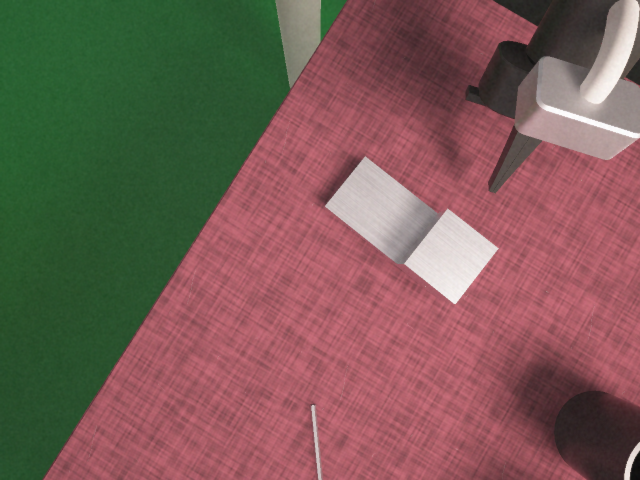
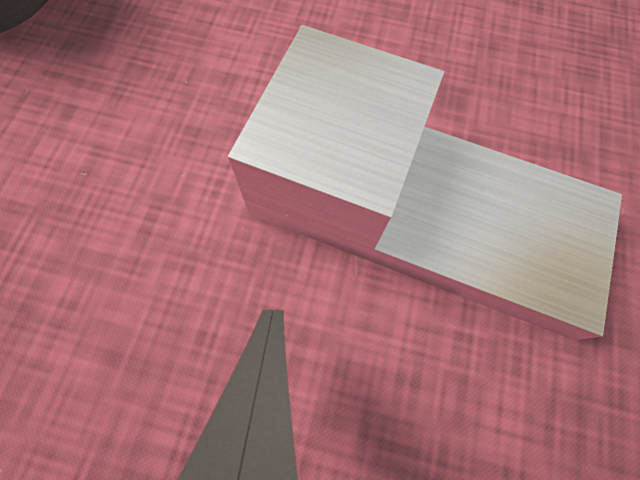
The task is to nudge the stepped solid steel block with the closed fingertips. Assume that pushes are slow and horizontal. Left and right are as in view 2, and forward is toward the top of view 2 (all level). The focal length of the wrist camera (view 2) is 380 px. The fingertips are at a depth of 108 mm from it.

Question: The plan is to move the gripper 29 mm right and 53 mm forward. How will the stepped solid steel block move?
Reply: It slides, and turns clockwise by about 10° (seen from above).
